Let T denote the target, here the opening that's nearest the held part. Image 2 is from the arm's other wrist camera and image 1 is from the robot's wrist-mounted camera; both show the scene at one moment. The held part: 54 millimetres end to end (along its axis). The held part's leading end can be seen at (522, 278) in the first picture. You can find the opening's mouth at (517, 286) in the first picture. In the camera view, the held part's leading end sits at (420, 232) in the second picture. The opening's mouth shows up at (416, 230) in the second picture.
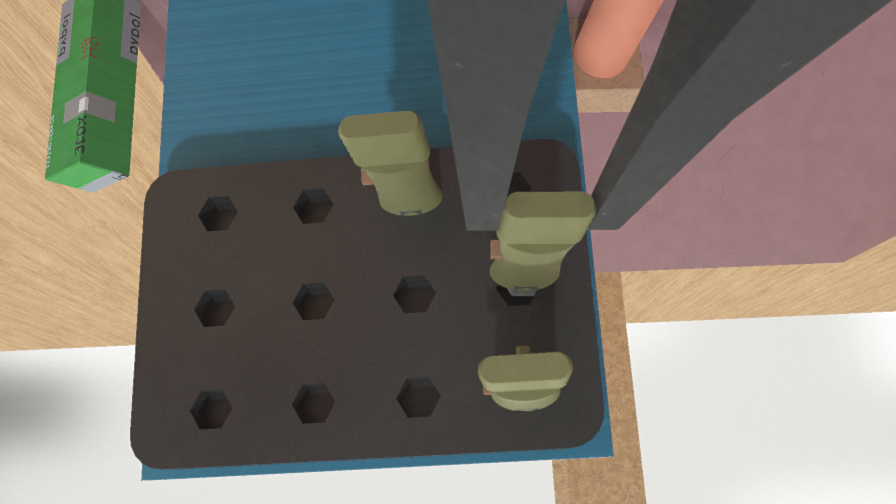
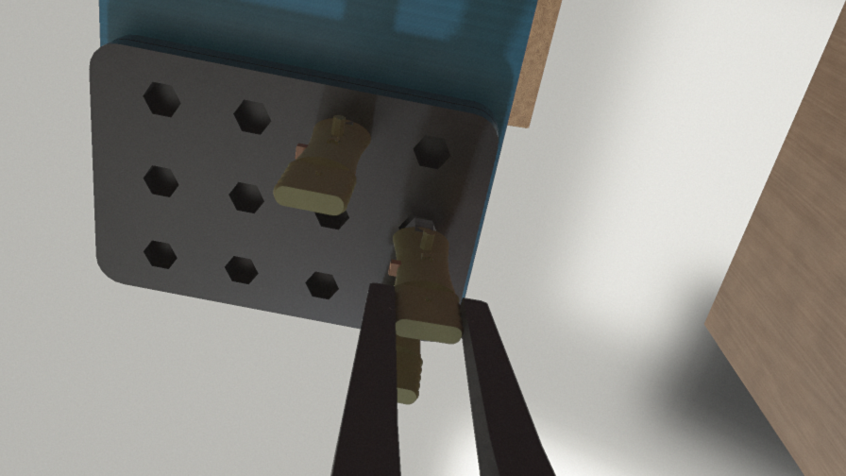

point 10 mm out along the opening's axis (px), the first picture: (517, 277)
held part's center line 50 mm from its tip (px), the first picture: (547, 211)
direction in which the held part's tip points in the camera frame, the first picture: [-0.01, 0.29, 0.96]
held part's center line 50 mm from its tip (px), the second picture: (427, 322)
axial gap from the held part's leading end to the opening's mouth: 3 mm
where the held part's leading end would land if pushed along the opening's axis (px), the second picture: (420, 227)
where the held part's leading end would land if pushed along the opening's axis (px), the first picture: (522, 281)

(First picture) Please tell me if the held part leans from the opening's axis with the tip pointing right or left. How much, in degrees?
left, 6°

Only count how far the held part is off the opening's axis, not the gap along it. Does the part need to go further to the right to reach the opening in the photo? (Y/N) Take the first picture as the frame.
N

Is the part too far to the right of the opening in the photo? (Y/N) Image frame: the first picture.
Y

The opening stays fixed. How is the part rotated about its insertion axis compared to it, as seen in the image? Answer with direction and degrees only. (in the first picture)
clockwise 2 degrees

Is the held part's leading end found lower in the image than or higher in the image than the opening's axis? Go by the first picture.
higher

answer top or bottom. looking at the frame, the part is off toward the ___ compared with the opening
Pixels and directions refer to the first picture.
top

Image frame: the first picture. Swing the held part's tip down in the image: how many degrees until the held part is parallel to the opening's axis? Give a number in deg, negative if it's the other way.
-1

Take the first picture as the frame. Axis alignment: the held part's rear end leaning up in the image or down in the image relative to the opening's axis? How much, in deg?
up, 1°

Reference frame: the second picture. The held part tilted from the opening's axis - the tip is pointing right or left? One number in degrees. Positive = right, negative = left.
-6
